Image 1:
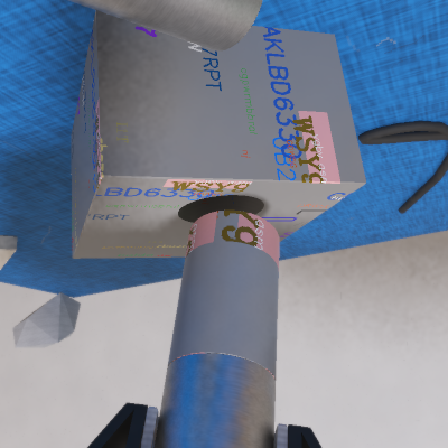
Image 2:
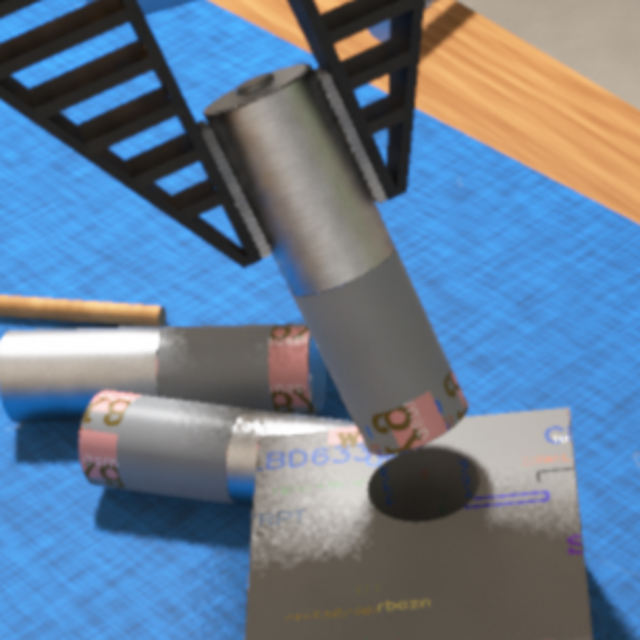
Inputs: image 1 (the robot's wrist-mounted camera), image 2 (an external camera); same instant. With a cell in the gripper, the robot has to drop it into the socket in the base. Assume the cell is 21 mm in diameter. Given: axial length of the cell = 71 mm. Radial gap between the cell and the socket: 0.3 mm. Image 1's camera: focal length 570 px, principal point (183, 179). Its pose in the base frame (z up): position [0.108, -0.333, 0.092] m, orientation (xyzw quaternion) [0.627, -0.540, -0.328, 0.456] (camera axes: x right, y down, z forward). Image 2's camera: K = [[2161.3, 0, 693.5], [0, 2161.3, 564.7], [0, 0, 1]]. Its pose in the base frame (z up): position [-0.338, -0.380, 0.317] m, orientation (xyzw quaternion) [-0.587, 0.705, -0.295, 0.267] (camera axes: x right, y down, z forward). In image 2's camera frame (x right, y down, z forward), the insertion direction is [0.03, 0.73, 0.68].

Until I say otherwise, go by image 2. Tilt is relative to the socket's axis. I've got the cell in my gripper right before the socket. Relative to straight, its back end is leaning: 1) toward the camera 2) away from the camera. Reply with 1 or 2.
2

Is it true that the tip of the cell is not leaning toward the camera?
No

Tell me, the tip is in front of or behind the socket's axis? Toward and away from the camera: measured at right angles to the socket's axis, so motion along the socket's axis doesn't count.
behind

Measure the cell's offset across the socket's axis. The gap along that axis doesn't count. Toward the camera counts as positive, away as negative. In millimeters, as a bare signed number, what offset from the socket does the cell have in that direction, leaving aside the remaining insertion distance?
-5.9

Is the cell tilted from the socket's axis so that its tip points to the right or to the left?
right

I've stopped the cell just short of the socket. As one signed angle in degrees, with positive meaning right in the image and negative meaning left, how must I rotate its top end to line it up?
16°
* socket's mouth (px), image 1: (220, 210)
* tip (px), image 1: (234, 238)
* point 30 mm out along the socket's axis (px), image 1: (234, 334)
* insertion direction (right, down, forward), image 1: [-0.08, -0.93, 0.37]
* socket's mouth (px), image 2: (423, 484)
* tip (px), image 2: (418, 428)
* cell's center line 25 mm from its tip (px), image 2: (363, 312)
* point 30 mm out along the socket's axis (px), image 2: (404, 359)
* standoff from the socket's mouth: 8.9 mm
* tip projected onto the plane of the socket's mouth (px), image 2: (424, 464)
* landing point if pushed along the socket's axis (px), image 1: (229, 202)
